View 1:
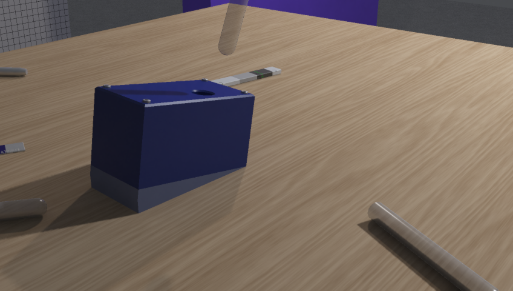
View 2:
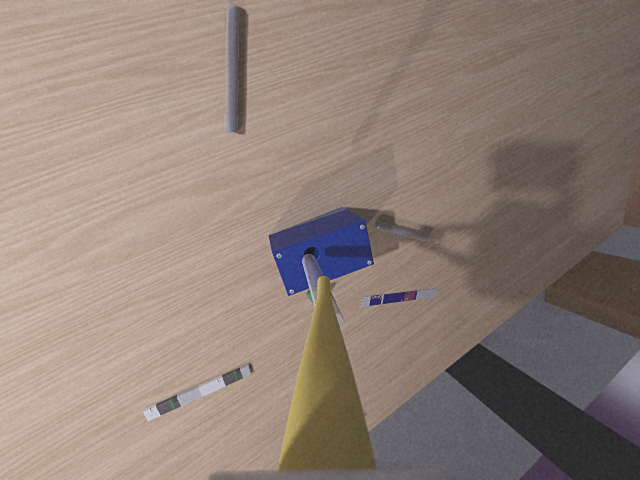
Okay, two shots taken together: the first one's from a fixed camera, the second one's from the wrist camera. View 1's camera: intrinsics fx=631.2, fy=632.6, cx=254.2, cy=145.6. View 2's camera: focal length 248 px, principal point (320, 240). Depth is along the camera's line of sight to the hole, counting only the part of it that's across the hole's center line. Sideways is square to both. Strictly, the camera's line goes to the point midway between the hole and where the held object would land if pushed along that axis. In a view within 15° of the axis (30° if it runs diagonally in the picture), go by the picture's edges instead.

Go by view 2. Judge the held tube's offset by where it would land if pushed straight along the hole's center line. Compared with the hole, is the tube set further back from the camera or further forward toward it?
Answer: Further forward
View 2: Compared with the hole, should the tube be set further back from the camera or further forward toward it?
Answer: Further back
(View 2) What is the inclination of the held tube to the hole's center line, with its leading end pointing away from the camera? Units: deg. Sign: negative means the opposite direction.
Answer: 8.7
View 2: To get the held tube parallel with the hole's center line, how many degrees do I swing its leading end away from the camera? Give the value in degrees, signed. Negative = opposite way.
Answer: -8.7
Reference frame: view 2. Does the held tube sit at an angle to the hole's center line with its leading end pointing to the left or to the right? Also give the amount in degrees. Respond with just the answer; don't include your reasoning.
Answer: 2.0° right
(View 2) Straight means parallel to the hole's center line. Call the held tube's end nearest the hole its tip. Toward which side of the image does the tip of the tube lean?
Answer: Right
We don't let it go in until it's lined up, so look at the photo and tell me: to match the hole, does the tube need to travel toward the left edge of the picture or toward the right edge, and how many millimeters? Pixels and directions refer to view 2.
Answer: Toward the right edge, 5.3 mm
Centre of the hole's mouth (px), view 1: (202, 92)
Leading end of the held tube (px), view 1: (224, 54)
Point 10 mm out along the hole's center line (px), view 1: (203, 78)
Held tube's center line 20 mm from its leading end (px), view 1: (232, 26)
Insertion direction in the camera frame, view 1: [-0.12, 0.95, 0.28]
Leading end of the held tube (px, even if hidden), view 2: (308, 259)
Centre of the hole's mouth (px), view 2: (312, 254)
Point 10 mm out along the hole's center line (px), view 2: (314, 258)
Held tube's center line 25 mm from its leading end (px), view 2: (311, 268)
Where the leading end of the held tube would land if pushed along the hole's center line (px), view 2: (302, 248)
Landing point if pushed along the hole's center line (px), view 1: (220, 95)
